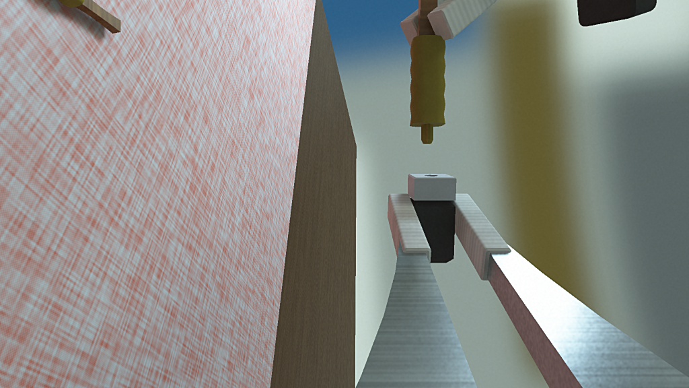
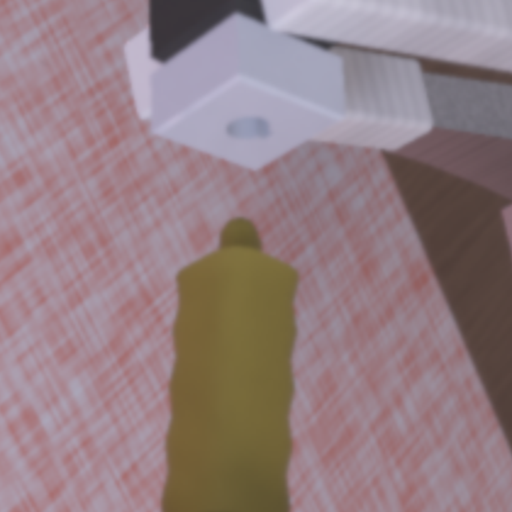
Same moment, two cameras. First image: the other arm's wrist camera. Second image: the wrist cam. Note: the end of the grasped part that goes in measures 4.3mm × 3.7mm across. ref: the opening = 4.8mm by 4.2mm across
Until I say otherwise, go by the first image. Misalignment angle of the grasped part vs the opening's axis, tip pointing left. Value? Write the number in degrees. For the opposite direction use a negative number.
-1

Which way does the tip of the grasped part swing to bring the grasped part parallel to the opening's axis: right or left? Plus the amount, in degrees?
left, 1 deg

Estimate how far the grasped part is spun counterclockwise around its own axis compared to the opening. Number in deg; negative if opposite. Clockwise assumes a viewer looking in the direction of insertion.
0

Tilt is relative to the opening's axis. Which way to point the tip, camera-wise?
Away from the camera.
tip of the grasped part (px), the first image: (427, 143)
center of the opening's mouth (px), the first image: (431, 175)
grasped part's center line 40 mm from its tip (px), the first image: (427, 13)
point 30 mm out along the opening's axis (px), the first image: (433, 76)
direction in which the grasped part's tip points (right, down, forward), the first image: [0.00, 1.00, 0.01]
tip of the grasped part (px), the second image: (239, 224)
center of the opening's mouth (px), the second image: (247, 128)
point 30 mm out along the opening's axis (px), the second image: (261, 418)
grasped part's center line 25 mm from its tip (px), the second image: (227, 464)
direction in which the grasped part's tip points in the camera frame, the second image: [0.12, -0.93, 0.35]
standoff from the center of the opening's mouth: 10 mm
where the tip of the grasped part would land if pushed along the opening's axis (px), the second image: (235, 133)
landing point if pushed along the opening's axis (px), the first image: (426, 175)

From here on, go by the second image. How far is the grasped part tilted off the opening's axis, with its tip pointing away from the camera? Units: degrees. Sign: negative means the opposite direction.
5

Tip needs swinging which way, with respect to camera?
Toward the camera.
